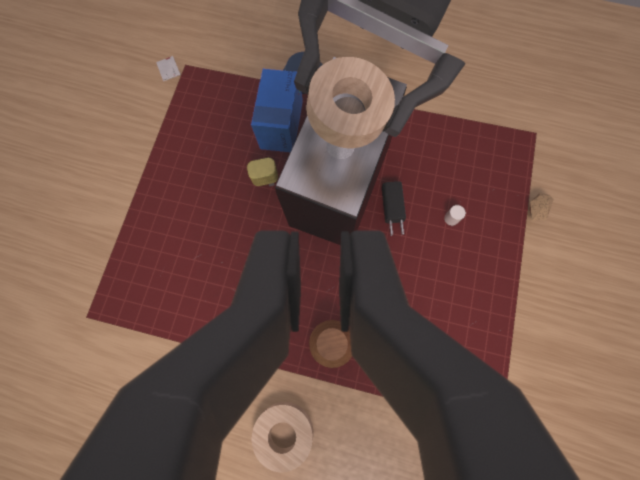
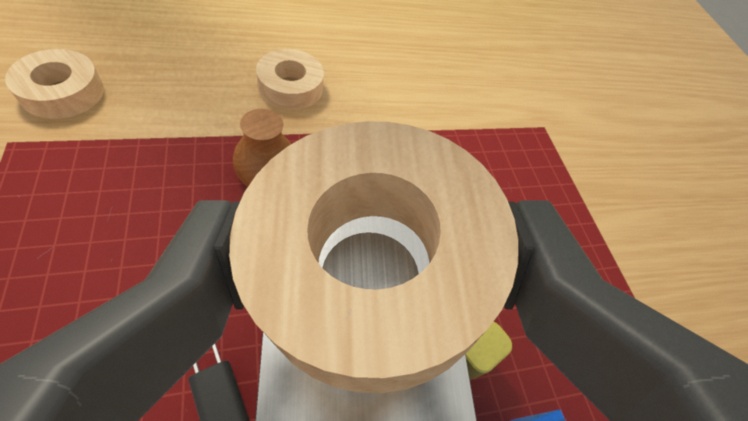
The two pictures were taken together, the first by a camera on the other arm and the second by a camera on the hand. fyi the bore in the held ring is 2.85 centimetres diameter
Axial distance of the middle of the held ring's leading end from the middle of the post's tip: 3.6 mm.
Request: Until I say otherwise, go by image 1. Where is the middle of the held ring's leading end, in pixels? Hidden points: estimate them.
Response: (347, 110)
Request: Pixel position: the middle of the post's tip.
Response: (348, 111)
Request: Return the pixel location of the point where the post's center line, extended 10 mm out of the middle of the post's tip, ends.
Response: (349, 104)
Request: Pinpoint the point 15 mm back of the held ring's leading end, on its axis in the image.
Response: (351, 99)
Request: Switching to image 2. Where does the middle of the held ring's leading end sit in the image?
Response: (374, 264)
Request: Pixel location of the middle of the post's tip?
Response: (370, 275)
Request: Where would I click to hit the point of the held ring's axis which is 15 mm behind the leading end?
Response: (374, 236)
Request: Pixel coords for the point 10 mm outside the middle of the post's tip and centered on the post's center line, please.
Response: (373, 259)
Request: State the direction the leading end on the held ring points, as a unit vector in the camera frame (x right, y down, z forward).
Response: [0.00, 0.52, 0.85]
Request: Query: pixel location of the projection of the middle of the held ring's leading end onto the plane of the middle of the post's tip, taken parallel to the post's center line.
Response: (373, 269)
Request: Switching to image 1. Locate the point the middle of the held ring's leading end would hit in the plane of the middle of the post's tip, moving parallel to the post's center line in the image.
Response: (346, 113)
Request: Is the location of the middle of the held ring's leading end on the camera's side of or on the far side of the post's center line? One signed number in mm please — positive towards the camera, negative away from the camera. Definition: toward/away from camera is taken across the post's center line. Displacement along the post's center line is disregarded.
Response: +1.4
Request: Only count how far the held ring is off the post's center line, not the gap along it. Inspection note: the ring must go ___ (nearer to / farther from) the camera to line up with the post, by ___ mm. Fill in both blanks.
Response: Farther from, 1.4 mm
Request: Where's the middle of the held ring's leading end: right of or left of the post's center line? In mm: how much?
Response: Left, 1.0 mm
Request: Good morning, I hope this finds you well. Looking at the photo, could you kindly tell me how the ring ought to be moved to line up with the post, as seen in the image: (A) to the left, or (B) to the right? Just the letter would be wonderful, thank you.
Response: B
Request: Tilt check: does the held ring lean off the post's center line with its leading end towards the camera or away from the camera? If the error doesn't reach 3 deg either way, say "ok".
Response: ok
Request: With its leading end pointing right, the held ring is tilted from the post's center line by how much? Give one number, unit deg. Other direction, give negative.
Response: -4
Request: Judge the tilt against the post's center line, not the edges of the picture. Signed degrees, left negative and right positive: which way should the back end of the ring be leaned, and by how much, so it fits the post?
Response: -4°
